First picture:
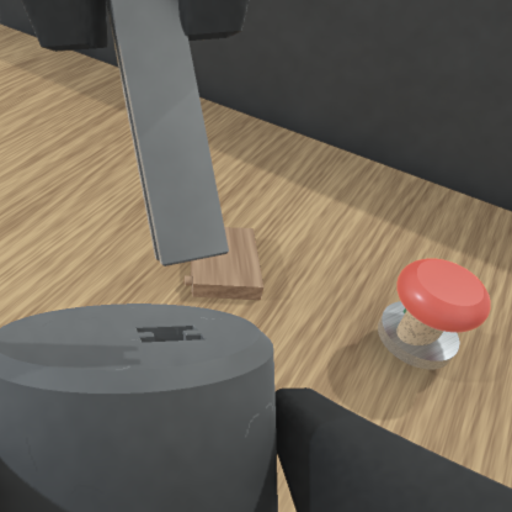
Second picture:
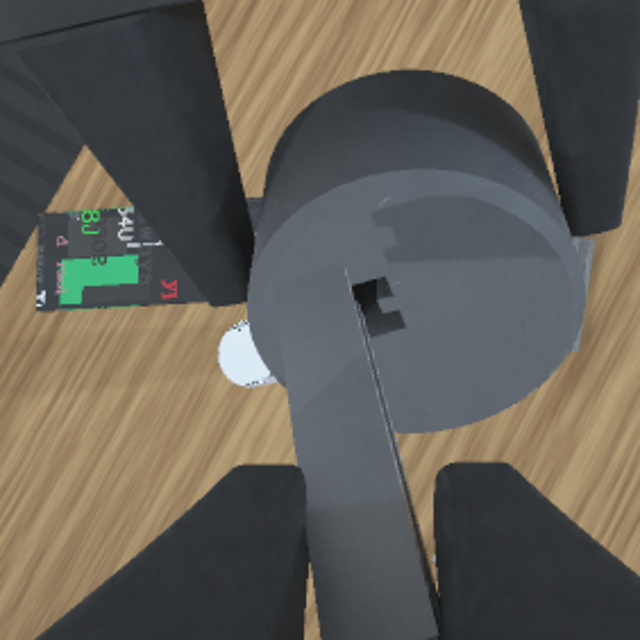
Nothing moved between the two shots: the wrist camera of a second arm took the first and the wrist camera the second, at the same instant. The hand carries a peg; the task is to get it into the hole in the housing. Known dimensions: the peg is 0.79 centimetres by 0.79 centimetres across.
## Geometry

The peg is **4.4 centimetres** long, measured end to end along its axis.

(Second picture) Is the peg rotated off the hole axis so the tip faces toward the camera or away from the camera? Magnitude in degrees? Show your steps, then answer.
If it were straight, the peg would be seen about 40° from end-on
It's seen about 38° from end-on
Its tail end leans 40 - 38 = 2° toward the camera, so its tip points away from the camera
Final answer: Away, 2°

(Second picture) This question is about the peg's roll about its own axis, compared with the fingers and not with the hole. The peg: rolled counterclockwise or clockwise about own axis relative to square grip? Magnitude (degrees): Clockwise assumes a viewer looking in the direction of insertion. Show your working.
Across its tip, its midline runs from (284, 311) to (352, 286)
Square in the fingers, that would run from (282, 303) to (354, 294)
So it's rolled about 16° counterclockwise
Final answer: Counterclockwise, 16°

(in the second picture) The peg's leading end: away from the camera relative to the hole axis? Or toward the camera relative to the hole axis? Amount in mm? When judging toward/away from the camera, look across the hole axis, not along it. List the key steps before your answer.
The second picture: tip at (318, 299), hole at (362, 312)
The first picture: tip at (190, 257), hole at (169, 332)
Let g be the gap along the axis, d the offset away from the second picture's camera, and s the offset to the right in the second picture
s ≈ -5.2 mm
In the second picture it looks -1.5 mm out along the axis: 0.66 g + 0.75 d + 0.02 s = -1.5
In the first picture it looks 8.9 mm out along the axis: 0.97 g + 0.24 d + 0.04 s = 8.9
Solving: g = 12.6 mm, d = -12.9 mm
Final answer: Toward, 12.9 mm

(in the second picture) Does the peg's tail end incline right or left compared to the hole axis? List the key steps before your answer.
Tip at (318, 299)
30 mm back along its center line: (365, 525)
If it were straight, that would be at (305, 543)
The difference has a component of 58.9 px right
At about 12.39 px/mm, that's 58.9 / 12.39 = 4.8 mm
Its tail end leans asin(4.8 / 30) = 9° that way, so its tip points left
Final answer: Right

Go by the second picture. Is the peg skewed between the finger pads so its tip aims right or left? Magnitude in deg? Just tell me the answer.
Left, 10°
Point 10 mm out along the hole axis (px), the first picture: (167, 265)
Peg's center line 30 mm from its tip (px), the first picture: (144, 16)
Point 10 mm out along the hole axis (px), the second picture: (363, 368)
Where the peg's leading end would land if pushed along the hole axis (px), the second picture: (321, 231)
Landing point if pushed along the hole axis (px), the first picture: (192, 360)

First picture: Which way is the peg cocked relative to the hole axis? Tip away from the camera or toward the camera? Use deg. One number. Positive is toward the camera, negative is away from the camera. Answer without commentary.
-1

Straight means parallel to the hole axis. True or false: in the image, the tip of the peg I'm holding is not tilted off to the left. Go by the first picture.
True

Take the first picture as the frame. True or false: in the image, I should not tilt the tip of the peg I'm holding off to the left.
False

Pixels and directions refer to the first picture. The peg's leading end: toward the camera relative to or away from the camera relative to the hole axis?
Toward
